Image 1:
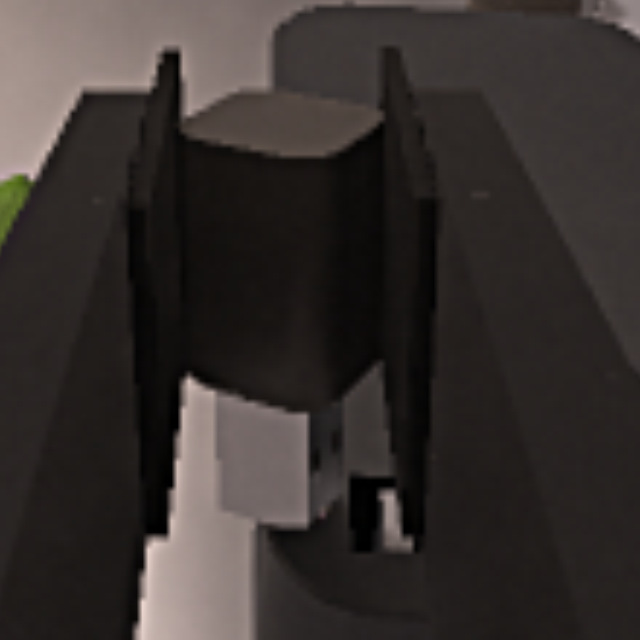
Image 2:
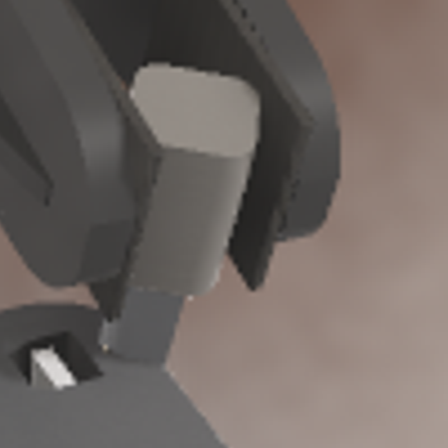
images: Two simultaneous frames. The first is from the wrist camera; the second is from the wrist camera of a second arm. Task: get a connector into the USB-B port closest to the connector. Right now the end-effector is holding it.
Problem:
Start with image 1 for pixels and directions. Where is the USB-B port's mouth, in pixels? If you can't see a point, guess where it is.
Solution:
(398, 513)
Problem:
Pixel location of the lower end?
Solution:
(284, 498)
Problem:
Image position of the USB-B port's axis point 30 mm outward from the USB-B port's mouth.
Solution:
(442, 206)
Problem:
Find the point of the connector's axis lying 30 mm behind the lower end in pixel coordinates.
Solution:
(281, 144)
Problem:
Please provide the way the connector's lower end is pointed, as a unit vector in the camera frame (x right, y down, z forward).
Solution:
[0.02, 0.93, 0.38]
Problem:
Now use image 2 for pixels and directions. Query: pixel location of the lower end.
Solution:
(134, 332)
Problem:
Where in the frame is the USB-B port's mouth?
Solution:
(53, 361)
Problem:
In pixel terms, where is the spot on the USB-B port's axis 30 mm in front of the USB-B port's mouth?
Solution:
(62, 120)
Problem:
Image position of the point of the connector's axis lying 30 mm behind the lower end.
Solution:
(191, 123)
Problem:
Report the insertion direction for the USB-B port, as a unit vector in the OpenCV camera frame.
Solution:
[0.01, 0.75, 0.66]
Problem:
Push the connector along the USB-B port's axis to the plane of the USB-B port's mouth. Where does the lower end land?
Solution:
(133, 341)
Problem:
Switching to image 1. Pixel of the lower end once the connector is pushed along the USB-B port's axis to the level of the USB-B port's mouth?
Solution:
(283, 509)
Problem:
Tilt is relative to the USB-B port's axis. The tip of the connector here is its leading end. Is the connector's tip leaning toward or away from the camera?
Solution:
It's leaning toward the camera.
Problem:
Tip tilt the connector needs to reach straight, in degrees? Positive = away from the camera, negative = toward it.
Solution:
+11°
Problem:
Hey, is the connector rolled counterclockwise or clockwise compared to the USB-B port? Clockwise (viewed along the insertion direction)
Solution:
clockwise
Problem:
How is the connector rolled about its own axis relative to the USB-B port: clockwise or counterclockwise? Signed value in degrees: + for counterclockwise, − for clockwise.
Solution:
-30
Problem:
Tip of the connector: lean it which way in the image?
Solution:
Left
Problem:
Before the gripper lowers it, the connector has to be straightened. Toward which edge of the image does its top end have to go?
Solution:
Right
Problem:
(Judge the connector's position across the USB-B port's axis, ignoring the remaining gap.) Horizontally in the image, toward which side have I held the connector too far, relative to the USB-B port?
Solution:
The left.
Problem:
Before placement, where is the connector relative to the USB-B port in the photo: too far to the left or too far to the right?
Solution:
It's too far to the left.
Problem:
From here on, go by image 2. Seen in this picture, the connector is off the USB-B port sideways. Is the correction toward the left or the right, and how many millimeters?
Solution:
Toward the left, 8.3 mm
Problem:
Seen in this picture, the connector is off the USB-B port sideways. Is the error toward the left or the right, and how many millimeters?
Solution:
Toward the right, 8.3 mm
